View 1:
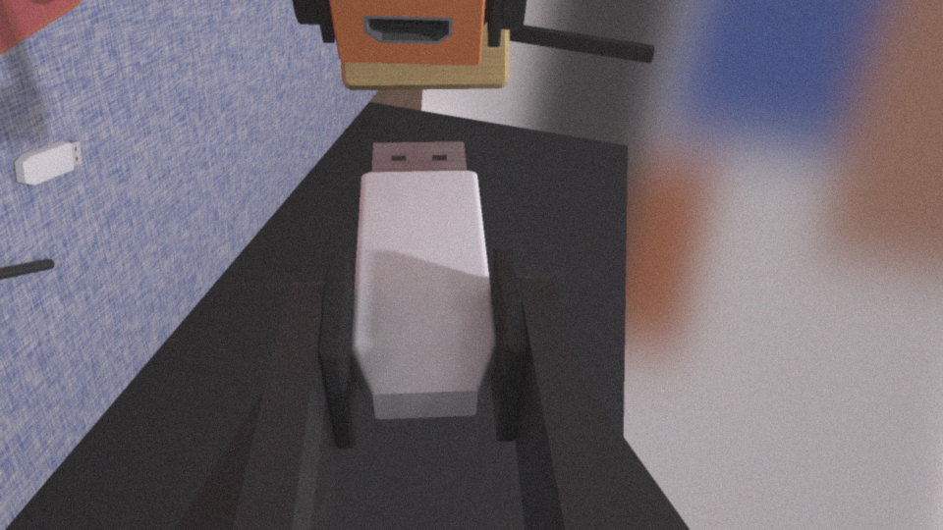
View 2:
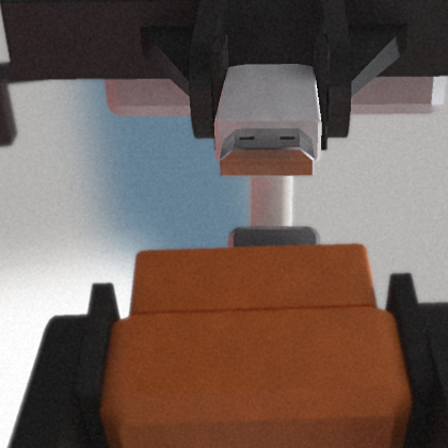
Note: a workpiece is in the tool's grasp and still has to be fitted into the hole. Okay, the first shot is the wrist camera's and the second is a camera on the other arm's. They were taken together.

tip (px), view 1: (419, 153)
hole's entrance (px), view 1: (408, 30)
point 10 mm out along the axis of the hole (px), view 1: (406, 71)
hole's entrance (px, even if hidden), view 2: (252, 296)
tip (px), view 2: (266, 162)
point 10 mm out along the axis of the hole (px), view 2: (251, 241)
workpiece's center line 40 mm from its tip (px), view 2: (270, 86)
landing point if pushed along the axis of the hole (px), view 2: (275, 298)
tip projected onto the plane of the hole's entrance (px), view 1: (423, 28)

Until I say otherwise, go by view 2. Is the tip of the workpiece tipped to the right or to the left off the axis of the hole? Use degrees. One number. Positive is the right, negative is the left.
-3

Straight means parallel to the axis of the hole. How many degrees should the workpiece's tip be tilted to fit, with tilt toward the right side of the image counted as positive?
3°

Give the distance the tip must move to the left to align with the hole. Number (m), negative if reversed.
0.0027

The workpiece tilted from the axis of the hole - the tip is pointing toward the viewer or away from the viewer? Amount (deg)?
toward, 15°

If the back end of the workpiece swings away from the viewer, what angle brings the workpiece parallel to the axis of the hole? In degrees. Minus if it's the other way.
-15

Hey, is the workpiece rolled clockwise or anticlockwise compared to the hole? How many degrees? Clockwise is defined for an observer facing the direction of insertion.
0°

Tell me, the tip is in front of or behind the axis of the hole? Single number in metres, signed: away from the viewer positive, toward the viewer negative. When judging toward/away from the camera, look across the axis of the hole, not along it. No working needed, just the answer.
0.0006

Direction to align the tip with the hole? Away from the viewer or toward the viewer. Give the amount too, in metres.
toward, 0.0006 m
